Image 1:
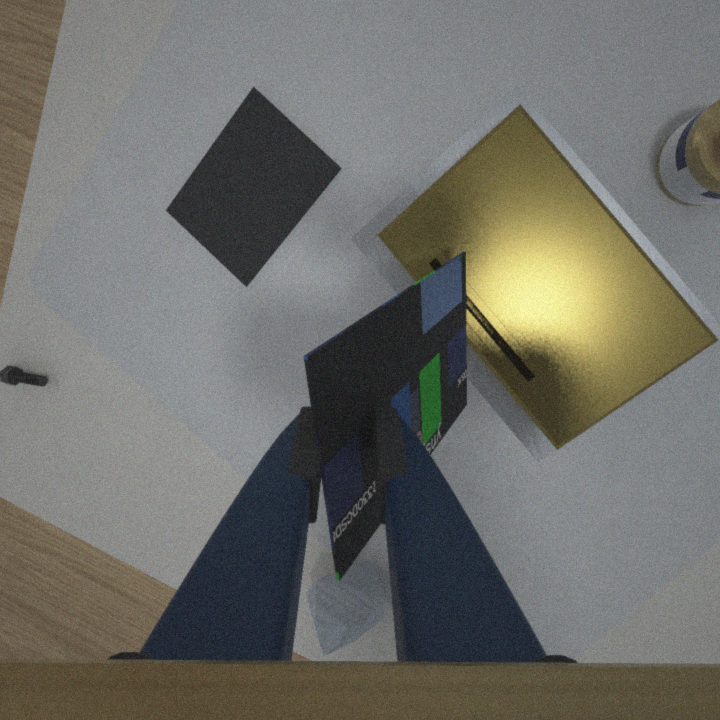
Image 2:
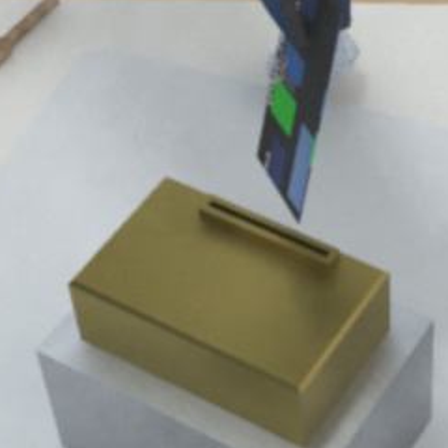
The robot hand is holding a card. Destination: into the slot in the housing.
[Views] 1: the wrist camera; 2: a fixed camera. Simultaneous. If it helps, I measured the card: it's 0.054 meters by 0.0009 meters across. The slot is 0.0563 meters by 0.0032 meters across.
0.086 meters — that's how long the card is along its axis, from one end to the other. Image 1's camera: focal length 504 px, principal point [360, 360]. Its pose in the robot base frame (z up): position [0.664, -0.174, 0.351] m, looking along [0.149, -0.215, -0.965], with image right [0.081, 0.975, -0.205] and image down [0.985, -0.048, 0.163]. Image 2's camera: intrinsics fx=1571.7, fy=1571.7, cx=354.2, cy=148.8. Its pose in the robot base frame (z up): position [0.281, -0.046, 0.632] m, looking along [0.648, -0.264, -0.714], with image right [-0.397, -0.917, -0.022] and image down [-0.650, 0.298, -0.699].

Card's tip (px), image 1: [465, 332]
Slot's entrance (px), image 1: [481, 319]
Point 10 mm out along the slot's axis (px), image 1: [482, 322]
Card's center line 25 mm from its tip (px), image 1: [437, 361]
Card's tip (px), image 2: [277, 189]
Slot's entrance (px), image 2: [268, 228]
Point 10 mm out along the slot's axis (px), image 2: [266, 211]
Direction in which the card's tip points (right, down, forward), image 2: [-0.20, 0.89, 0.42]
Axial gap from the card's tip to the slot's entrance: 18.0 mm
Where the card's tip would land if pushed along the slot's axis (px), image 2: [279, 219]
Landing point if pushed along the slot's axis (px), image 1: [465, 327]
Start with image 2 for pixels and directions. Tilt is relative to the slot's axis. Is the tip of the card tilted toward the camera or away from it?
toward
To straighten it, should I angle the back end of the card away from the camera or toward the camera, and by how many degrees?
Toward the camera, 19 degrees
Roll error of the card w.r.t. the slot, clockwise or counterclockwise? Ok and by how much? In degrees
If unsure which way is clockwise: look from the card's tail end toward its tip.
41 deg clockwise
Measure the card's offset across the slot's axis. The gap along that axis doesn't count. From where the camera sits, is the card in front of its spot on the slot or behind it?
behind
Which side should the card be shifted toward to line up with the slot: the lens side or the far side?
the lens side
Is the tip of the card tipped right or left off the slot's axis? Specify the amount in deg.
14 deg left
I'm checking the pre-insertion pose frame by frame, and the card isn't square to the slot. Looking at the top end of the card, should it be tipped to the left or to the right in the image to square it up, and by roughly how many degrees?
To the left, about 14°
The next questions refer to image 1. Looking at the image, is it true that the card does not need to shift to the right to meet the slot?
No
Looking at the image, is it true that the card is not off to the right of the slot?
Yes
